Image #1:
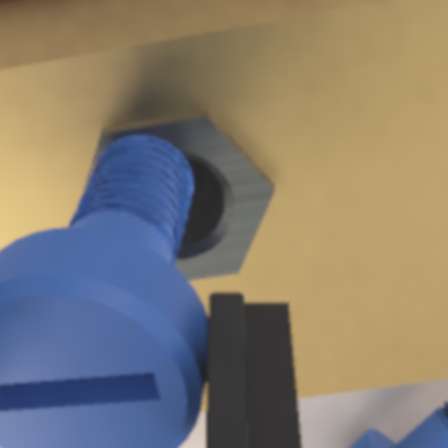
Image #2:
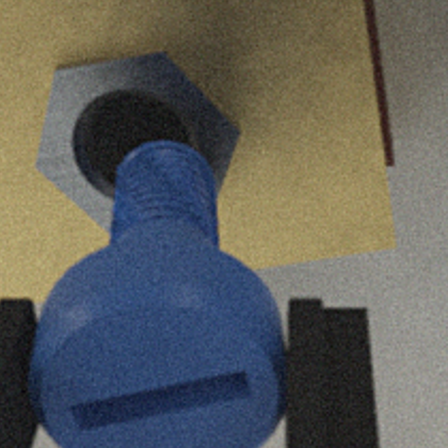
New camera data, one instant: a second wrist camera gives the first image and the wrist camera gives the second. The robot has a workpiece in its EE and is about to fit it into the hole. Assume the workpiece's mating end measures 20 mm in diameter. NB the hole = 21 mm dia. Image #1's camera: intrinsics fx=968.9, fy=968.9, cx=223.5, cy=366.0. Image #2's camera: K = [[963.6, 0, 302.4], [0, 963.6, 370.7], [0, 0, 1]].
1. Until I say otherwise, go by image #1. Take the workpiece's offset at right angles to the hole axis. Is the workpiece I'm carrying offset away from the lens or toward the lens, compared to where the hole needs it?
It's offset toward the lens.
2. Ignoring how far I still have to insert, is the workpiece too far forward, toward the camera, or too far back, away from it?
It's too far forward.
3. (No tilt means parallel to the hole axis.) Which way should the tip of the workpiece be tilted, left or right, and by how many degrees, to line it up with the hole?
Left, 6 degrees
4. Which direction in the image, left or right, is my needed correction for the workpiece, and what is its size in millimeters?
Right, 6.2 mm
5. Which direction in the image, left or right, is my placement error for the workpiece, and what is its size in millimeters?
Left, 6.2 mm
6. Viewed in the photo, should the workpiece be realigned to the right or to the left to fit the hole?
Right
